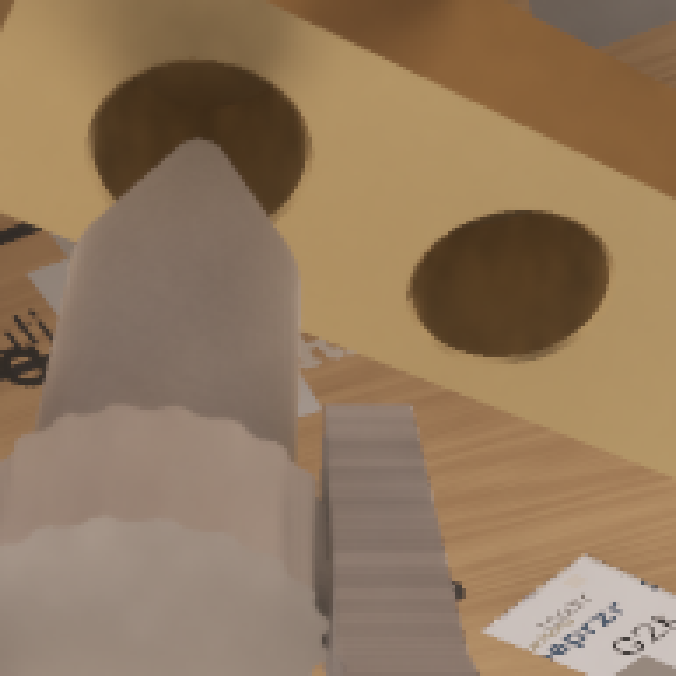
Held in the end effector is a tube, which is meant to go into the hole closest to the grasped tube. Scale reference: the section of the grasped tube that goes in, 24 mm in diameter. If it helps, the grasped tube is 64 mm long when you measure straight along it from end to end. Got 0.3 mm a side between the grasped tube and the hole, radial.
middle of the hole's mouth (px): (199, 157)
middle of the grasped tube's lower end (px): (199, 160)
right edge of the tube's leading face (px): (225, 162)
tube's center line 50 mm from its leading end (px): (159, 500)
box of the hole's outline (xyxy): [91, 64, 305, 239]
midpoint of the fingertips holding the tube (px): (158, 467)
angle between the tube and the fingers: 2°
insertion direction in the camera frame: [0.00, -0.70, 0.72]
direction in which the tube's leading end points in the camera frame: [0.04, -0.70, 0.72]
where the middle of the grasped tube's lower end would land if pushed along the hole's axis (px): (199, 159)

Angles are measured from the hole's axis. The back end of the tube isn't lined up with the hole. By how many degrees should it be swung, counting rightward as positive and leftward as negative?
+2°

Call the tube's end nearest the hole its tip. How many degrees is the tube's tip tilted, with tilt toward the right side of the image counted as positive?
2°

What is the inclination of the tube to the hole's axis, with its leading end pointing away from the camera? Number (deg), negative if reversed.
0

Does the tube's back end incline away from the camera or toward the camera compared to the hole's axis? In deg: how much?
0°
